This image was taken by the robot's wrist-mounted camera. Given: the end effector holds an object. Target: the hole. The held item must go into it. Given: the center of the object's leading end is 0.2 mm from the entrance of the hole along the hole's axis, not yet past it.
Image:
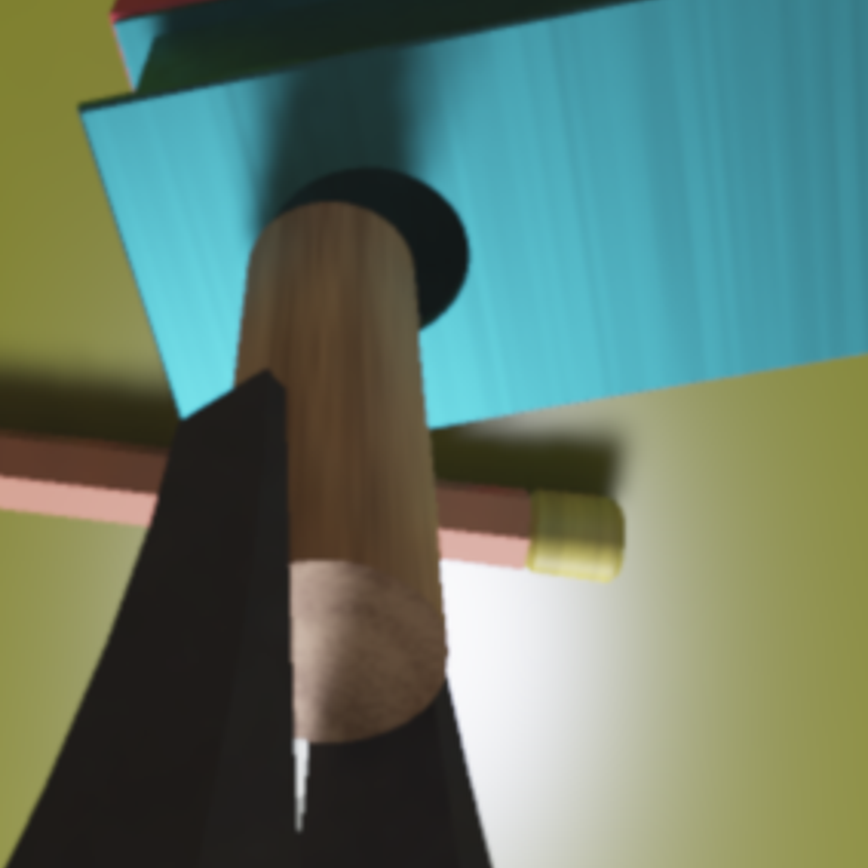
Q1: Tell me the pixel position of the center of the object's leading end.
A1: [329, 276]
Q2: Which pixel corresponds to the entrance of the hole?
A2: [367, 259]
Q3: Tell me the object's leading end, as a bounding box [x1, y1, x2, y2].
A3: [246, 202, 413, 345]
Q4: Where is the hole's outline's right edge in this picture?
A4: [470, 258]
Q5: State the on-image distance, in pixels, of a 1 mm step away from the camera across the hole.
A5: 9.8
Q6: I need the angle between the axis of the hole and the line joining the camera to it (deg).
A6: 31°
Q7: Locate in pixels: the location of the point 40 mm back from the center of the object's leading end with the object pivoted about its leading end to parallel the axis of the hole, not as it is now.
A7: [325, 620]
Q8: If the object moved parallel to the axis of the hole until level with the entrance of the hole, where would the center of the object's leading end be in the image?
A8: [329, 275]
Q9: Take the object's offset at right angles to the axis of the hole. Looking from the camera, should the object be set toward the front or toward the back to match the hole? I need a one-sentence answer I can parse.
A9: It should be set toward the front.
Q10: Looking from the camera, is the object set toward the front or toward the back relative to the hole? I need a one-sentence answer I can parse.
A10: It is set toward the back.
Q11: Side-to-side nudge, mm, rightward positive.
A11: 3 mm
